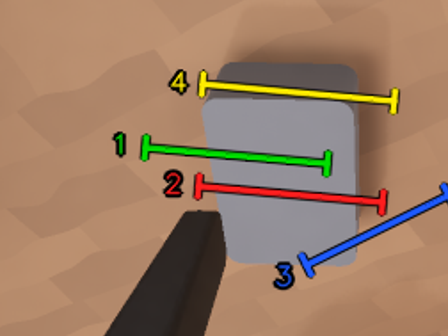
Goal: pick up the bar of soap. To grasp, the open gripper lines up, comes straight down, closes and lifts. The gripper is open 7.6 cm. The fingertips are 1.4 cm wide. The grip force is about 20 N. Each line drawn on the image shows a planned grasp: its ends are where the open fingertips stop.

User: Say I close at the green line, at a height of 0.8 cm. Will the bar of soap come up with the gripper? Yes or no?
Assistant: No
